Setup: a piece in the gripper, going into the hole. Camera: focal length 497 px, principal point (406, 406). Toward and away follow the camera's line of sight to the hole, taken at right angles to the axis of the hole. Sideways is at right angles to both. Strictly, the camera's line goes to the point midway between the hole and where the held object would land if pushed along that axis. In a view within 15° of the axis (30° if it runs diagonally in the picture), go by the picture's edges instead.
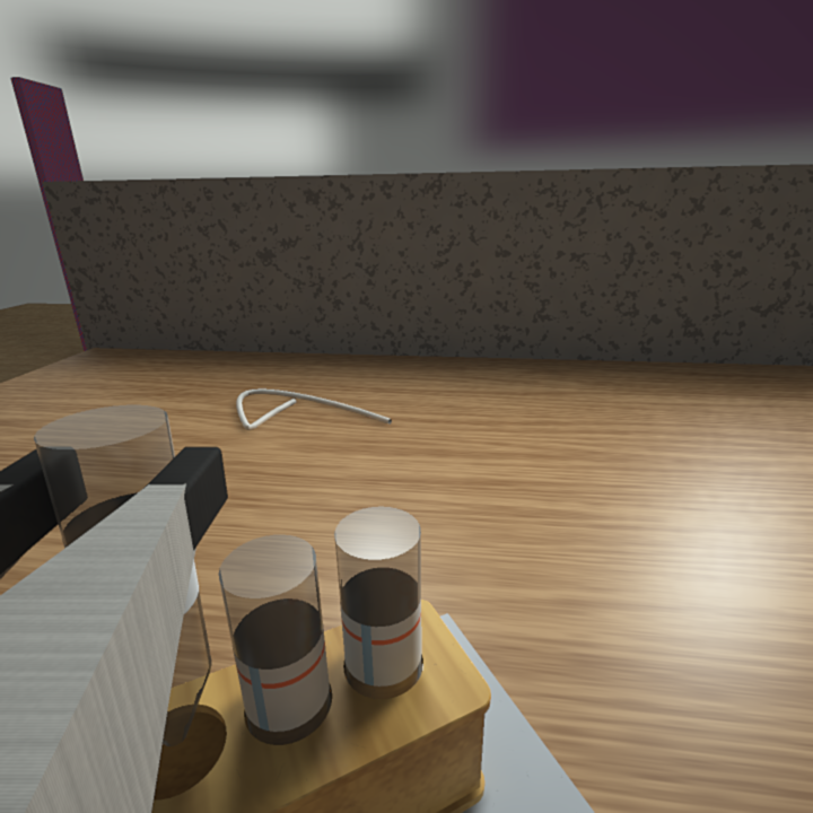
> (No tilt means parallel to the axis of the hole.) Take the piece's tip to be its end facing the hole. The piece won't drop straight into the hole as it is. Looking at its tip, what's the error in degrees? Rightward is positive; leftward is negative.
-2°
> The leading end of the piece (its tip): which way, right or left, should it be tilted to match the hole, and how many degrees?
Right, 2°
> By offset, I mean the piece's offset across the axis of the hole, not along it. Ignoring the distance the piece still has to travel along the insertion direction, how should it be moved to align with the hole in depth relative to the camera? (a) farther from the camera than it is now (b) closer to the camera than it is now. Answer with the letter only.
b
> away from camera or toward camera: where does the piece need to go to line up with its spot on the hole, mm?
toward camera, 2 mm
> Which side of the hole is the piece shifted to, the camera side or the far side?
The far side, 2 mm.
